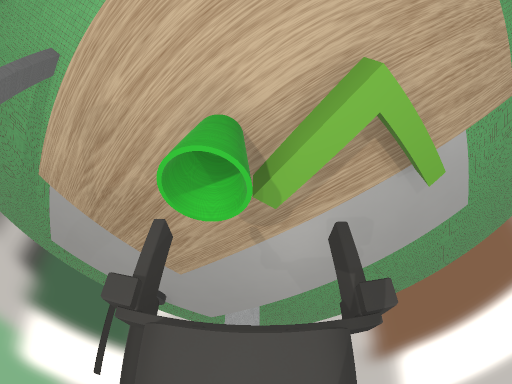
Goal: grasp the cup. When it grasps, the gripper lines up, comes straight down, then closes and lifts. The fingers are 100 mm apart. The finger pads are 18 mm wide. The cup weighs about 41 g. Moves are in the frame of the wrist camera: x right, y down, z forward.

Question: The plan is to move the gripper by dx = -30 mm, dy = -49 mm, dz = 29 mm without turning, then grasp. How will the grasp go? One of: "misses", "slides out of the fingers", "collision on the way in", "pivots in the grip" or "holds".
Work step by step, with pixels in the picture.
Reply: Open fingertips: (150, 158) and (277, 157)
Their height above the table: 38 mm
Way in: clear.
The fingers overlap it by 34 mm from their tips.
Width at the pads: 61 mm
Once gripped, the pads press on it head-on.
Weight: about 41 g
Center of mass: (212, 156), 2 mm horizontally from the middle of where it's gripped
The pads can hold that.
Answer: holds
